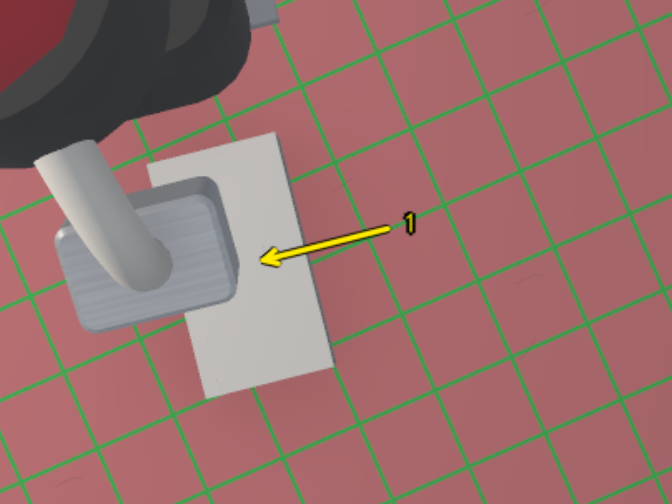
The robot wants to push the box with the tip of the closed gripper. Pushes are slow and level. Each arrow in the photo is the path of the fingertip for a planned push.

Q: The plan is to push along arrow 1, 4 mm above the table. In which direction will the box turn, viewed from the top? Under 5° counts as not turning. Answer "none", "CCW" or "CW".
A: none
